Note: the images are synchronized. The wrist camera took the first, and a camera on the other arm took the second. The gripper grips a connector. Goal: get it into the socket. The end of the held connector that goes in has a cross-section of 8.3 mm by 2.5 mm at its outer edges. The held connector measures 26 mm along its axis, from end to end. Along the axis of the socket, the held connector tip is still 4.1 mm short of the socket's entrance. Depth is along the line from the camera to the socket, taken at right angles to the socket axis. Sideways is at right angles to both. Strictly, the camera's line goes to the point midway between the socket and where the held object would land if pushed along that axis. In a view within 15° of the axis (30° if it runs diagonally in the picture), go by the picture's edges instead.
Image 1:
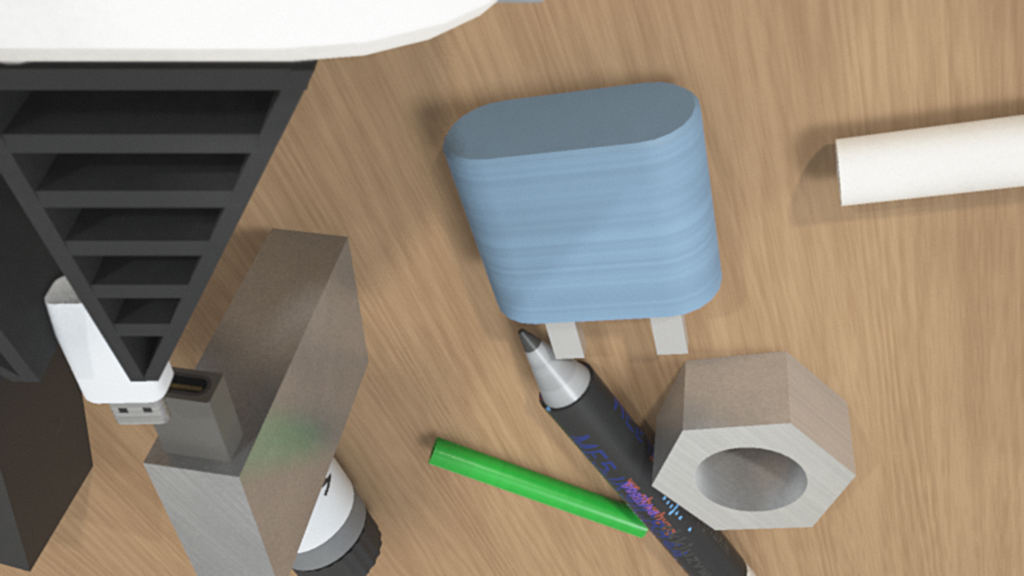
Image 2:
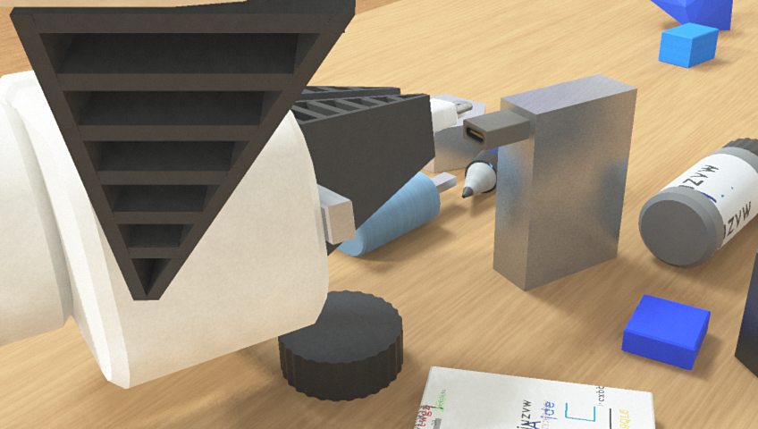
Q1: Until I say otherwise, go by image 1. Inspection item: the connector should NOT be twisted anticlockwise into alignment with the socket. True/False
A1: True

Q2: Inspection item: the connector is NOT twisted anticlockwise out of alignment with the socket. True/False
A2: False

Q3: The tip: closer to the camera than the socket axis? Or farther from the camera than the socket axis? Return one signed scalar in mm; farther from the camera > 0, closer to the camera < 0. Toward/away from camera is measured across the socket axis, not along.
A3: -8.0

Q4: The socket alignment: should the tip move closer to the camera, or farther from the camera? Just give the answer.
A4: farther

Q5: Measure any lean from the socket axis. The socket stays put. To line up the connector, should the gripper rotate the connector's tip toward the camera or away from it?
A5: Rotate the tip 5° away from the camera.

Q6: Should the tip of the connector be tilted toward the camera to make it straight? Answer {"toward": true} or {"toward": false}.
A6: {"toward": false}

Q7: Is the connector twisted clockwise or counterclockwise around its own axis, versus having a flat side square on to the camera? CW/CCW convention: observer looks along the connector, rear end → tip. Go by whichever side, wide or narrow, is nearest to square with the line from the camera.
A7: clockwise

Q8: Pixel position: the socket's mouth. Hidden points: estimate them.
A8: x=181, y=383

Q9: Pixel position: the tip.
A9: x=144, y=419

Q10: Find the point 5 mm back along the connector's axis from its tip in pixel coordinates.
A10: x=134, y=396

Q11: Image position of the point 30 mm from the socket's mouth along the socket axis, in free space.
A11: x=127, y=246

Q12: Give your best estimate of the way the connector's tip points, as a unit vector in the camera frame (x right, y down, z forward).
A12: [0.03, 0.77, 0.64]

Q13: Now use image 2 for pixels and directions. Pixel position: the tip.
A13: x=464, y=104

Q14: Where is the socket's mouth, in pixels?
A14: x=474, y=134

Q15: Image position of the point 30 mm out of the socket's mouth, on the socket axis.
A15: x=389, y=157

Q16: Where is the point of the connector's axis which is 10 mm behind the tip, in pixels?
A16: x=437, y=114

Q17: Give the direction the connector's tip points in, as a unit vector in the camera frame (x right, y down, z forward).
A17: [0.84, -0.34, 0.43]

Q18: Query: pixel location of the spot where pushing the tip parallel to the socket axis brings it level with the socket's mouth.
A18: x=475, y=101

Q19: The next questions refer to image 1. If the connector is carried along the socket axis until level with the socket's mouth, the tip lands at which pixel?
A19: x=151, y=435

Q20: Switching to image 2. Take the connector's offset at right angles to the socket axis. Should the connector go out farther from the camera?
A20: Yes

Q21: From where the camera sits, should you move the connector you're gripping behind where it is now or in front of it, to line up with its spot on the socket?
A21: Behind
